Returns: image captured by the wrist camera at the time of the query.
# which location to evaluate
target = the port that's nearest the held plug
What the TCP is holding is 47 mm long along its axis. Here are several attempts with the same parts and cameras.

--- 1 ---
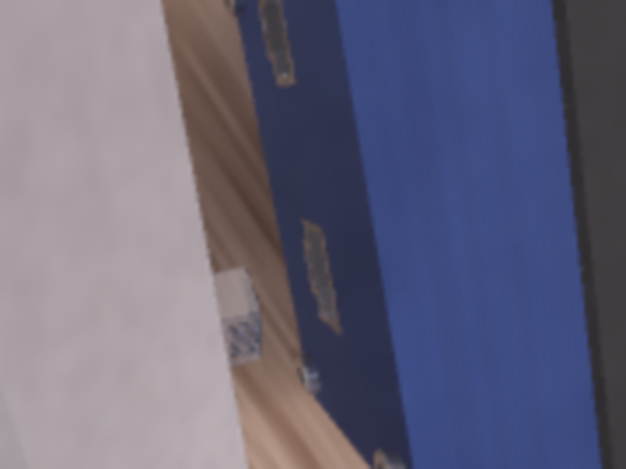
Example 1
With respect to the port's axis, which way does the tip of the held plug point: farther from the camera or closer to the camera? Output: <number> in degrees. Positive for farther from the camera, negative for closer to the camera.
0
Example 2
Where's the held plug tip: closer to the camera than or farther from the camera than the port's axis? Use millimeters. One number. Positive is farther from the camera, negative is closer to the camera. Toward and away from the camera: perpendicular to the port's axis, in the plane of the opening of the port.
-7.7
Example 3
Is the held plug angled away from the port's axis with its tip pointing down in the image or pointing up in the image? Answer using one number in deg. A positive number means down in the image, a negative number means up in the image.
0
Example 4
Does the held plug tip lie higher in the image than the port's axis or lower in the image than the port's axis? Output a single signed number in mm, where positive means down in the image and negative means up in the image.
2.8
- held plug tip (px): (254, 314)
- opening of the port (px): (321, 275)

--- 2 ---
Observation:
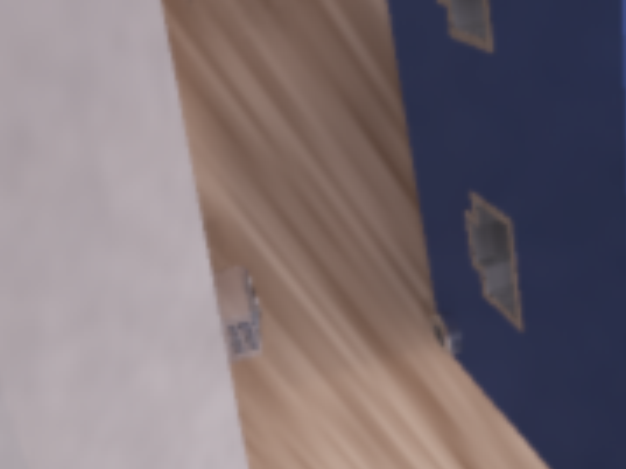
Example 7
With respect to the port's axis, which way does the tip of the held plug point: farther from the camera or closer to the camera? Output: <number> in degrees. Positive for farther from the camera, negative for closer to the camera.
2
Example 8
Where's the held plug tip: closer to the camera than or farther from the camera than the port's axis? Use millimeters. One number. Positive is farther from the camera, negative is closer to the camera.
4.2
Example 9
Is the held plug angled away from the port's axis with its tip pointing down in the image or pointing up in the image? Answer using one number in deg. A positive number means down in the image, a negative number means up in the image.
3
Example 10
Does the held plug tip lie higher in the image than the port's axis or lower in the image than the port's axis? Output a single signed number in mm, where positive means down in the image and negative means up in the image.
-2.8
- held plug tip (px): (254, 311)
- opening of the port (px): (496, 260)

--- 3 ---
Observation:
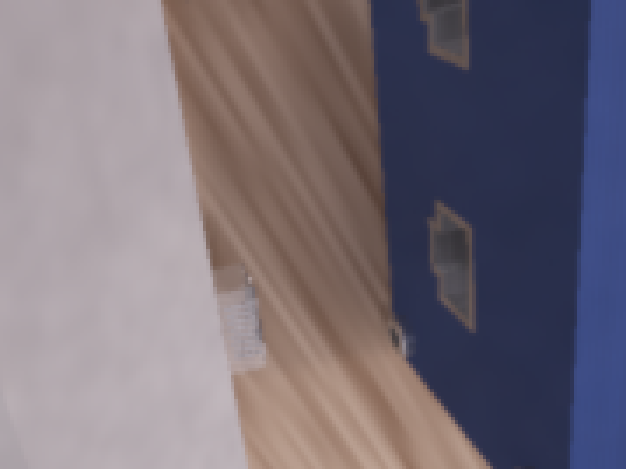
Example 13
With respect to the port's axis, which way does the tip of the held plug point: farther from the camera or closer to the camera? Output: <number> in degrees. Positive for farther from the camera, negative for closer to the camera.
0
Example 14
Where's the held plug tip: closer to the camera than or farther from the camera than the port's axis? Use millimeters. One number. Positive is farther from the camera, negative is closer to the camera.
0.0
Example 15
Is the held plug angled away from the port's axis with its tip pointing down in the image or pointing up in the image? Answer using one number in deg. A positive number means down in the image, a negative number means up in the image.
0
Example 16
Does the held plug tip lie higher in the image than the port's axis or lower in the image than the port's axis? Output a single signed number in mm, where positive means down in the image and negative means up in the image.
0.0
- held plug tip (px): (254, 314)
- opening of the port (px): (454, 265)

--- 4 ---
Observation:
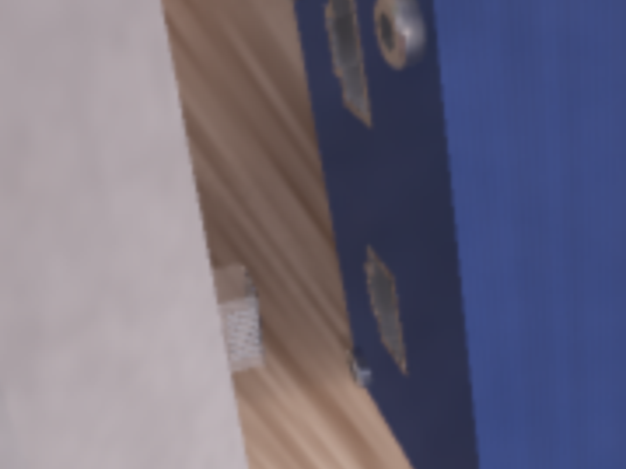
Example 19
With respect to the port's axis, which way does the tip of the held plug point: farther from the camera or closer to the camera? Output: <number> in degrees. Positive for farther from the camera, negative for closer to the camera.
4
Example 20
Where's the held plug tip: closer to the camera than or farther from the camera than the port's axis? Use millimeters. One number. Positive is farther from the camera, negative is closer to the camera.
-1.3
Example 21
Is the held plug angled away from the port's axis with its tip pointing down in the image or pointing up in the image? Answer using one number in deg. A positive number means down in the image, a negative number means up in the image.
2
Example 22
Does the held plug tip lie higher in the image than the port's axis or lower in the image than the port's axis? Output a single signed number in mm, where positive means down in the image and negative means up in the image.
-3.8
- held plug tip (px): (254, 314)
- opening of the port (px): (387, 310)

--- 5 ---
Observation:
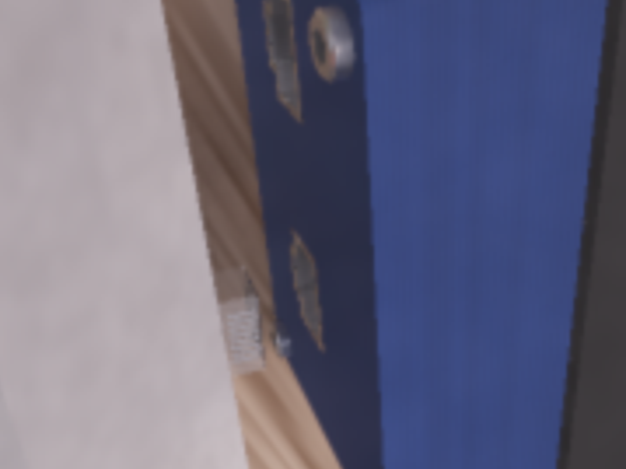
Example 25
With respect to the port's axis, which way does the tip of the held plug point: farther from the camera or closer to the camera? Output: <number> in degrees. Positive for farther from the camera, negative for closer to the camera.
1
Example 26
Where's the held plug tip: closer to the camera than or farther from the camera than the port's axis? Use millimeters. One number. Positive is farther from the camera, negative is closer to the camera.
-6.4
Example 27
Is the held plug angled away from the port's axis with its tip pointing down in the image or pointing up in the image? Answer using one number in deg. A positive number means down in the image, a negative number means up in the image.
1
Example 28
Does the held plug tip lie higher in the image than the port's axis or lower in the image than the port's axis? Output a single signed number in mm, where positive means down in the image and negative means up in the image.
1.8
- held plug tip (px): (255, 317)
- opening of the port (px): (308, 290)

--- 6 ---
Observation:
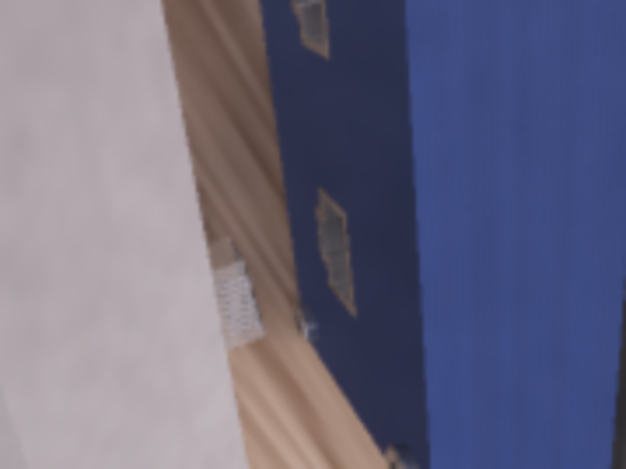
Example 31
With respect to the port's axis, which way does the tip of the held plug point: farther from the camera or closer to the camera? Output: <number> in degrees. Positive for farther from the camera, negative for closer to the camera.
-1
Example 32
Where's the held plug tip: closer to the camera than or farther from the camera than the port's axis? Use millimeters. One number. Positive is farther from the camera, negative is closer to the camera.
-2.2
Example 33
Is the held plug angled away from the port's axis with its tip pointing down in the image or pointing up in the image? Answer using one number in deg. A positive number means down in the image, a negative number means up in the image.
-7
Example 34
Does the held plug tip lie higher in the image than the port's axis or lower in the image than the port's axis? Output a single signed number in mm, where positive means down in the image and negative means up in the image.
1.4
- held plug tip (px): (247, 285)
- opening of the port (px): (337, 251)

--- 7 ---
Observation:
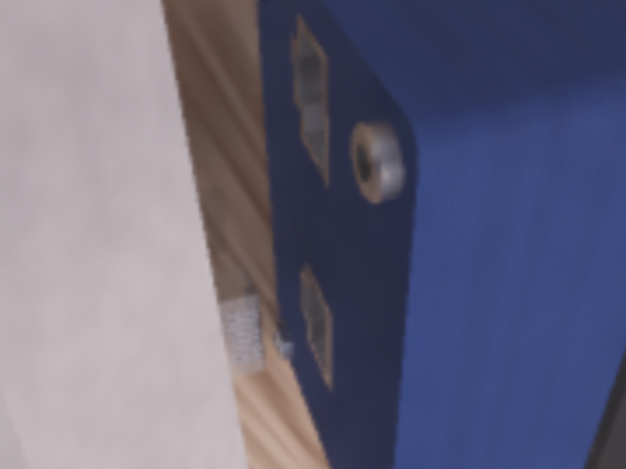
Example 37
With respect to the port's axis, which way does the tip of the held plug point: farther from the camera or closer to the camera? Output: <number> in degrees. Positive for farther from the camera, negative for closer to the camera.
2
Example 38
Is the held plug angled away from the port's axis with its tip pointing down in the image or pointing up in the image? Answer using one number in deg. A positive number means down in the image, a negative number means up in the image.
0
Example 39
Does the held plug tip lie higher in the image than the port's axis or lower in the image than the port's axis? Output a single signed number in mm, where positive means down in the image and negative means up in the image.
-2.7
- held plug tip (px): (255, 318)
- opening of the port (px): (318, 326)

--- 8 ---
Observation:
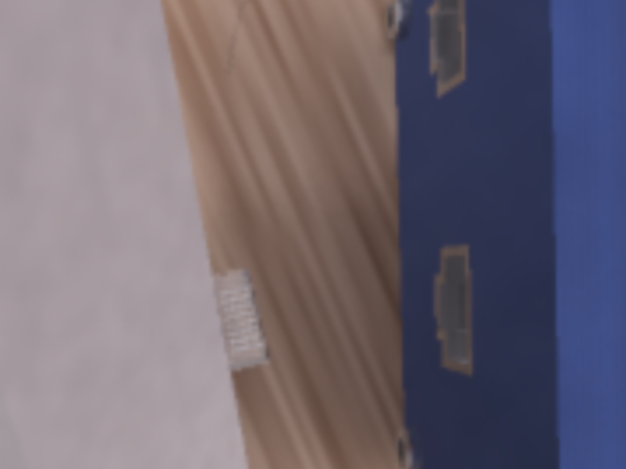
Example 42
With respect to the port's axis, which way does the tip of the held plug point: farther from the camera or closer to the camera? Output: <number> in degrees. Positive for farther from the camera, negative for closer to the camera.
2
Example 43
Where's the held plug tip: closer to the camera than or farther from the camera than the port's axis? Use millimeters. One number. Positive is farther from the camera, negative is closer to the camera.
4.7
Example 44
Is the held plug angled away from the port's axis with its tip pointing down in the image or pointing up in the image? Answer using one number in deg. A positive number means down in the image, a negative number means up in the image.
-12
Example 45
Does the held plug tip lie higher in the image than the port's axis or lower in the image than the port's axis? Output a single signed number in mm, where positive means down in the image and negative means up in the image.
-0.3
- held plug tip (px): (254, 314)
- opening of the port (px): (455, 308)
